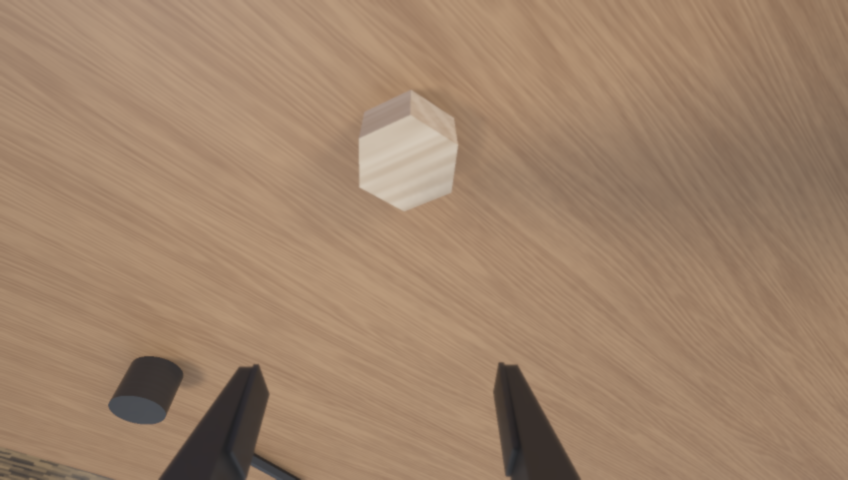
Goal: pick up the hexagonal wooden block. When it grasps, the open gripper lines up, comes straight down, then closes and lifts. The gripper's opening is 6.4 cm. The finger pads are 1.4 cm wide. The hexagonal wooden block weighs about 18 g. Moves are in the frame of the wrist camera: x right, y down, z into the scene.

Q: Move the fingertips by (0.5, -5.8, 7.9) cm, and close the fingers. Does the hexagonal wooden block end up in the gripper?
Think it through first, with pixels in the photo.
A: Open fingertips: (337, 197) and (479, 197)
Their height above the table: 1.2 cm
Way in: clear.
The fingers overlap it by 1.2 cm from their tips.
They meet a corner or a slope.
That's too steep for friction to hold.
Answer: No
